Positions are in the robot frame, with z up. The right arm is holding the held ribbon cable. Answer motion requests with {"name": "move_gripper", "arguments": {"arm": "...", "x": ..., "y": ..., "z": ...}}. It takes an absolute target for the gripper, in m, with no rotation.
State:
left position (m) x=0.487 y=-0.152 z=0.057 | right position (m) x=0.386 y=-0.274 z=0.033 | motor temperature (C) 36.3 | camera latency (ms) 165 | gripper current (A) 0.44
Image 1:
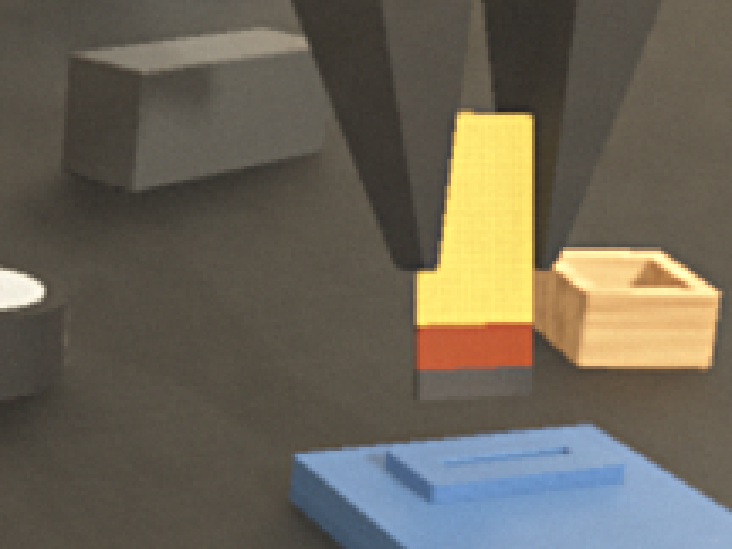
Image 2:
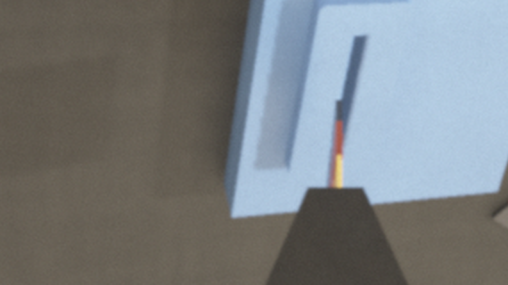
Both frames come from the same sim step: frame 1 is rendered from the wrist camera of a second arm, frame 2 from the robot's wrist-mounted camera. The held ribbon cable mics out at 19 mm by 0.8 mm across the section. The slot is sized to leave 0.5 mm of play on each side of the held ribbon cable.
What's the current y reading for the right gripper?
-0.274

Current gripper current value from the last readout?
0.44 A

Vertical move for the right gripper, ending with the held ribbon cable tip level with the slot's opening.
{"name": "move_gripper", "arguments": {"arm": "right", "x": 0.386, "y": -0.274, "z": 0.026}}
